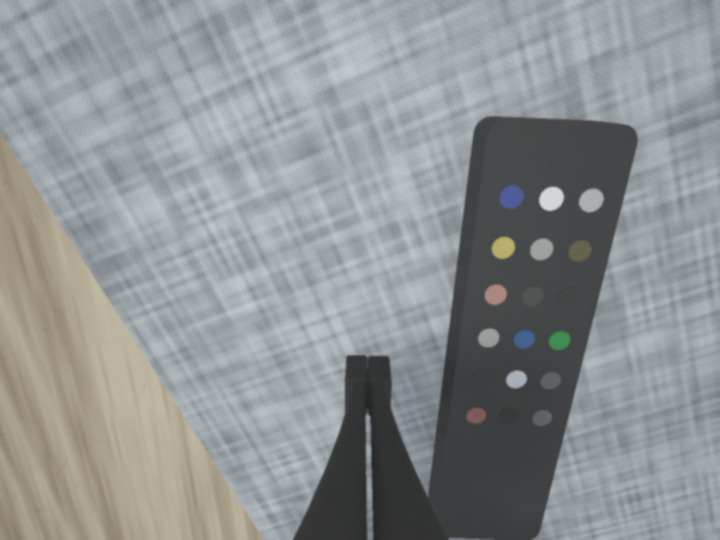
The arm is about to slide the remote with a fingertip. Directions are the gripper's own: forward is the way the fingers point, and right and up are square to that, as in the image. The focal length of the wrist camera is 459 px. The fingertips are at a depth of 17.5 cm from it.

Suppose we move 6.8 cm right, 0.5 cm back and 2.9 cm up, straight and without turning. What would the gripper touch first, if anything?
The remote
